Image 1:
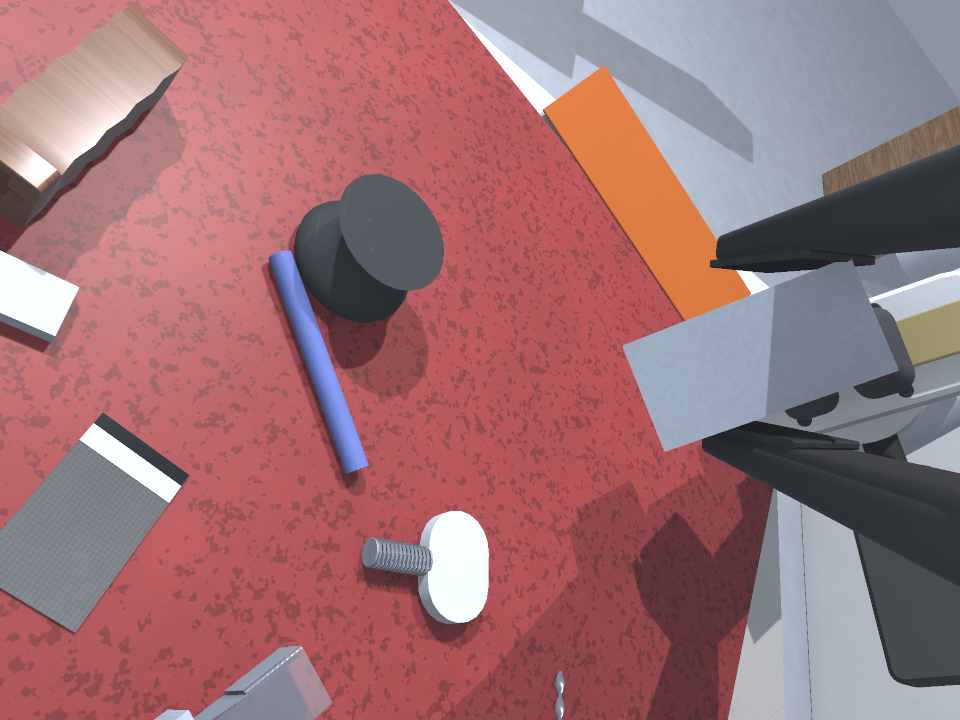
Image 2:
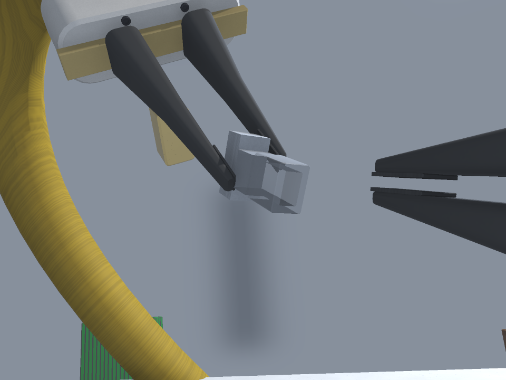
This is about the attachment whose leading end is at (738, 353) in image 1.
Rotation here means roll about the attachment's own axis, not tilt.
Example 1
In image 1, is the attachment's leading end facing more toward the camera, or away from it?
Away

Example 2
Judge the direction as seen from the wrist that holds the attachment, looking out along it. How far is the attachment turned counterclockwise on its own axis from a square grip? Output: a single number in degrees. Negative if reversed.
25

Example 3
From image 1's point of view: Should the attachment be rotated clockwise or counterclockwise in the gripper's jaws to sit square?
Clockwise
